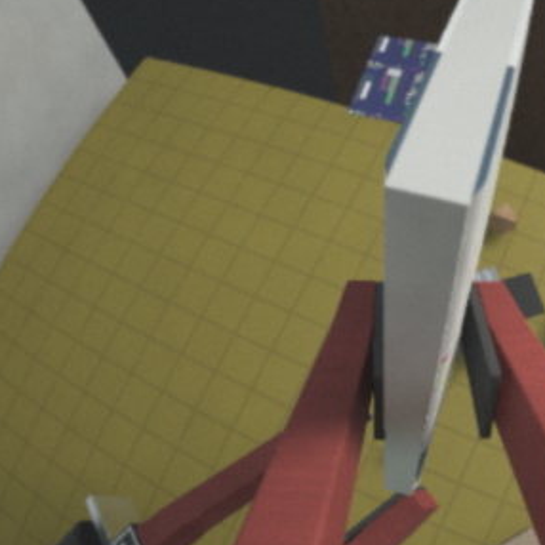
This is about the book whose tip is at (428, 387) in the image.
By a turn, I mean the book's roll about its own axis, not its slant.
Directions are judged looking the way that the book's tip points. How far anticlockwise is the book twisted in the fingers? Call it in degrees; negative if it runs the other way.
-16.7
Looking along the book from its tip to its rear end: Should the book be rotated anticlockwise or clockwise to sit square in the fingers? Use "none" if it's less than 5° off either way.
clockwise
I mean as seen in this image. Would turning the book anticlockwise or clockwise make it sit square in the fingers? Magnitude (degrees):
anticlockwise, 16.7°
